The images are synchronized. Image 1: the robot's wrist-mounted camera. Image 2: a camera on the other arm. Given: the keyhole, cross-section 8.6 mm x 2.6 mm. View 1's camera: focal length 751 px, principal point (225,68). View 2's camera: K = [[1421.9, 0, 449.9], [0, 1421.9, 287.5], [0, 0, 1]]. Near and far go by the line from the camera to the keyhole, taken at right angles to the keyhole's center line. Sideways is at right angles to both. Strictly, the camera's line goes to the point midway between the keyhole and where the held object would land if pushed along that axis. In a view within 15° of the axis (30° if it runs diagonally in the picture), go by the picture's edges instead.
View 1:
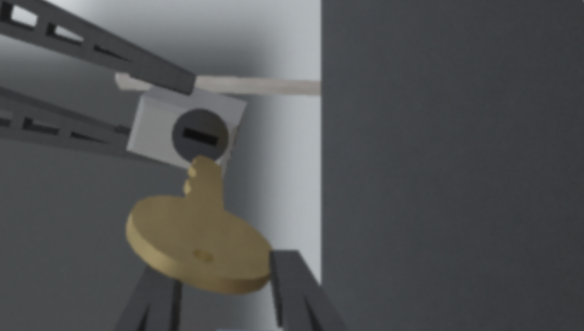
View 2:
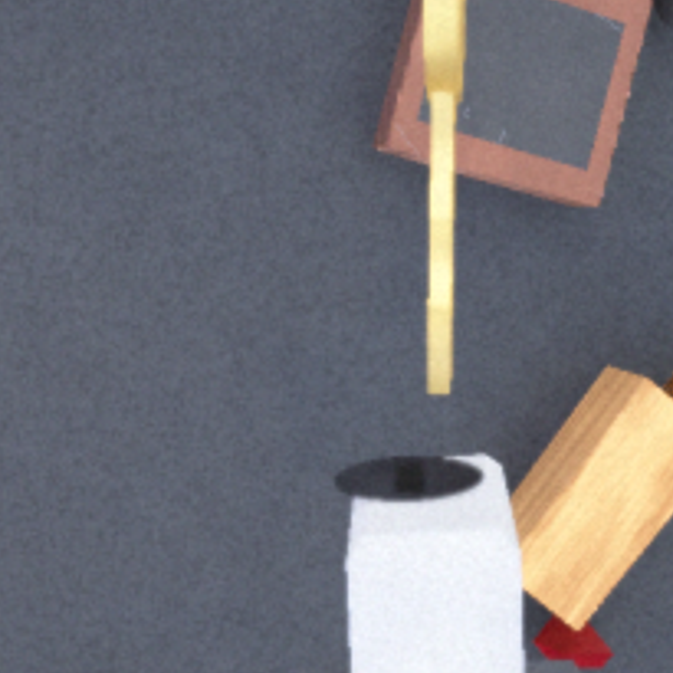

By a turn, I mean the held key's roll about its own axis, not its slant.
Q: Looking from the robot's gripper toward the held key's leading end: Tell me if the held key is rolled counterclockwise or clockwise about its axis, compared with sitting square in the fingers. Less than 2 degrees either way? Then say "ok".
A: clockwise
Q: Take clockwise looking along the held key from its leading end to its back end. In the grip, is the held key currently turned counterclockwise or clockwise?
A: counterclockwise
